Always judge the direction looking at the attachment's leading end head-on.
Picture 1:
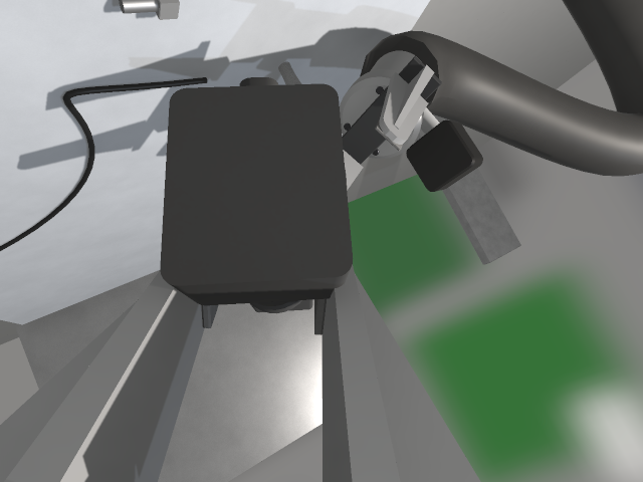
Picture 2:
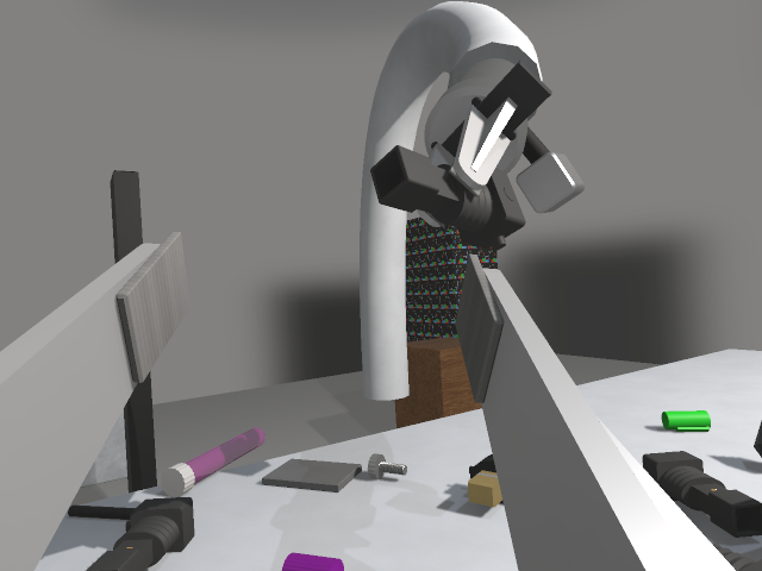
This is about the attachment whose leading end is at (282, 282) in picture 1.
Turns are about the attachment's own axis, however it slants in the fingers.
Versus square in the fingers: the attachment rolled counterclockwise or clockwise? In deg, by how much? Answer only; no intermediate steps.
clockwise, 7 degrees

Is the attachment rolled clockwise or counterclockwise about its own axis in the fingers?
clockwise
